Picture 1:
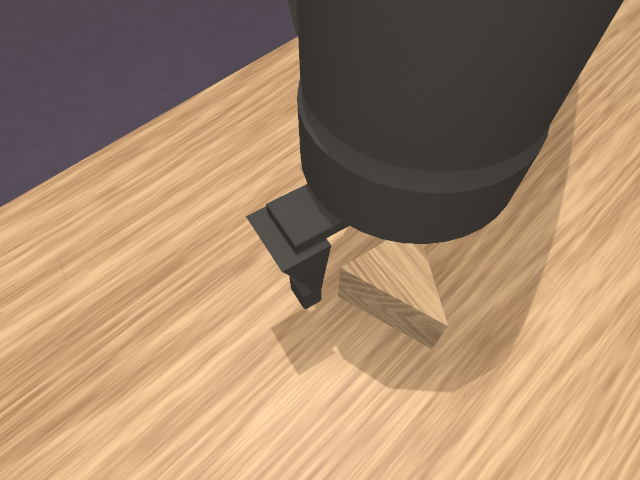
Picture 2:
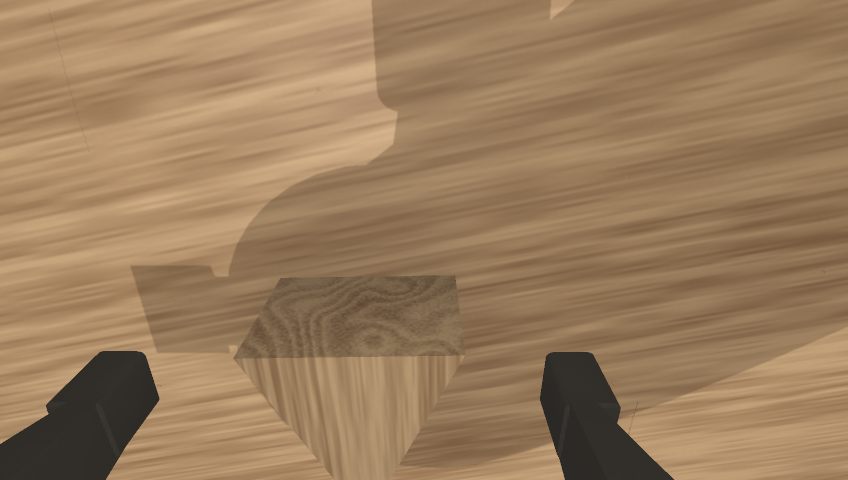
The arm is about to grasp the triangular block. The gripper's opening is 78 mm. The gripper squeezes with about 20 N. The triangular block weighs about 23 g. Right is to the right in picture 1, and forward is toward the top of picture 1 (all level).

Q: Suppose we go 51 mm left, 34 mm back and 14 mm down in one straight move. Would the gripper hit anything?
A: Yes
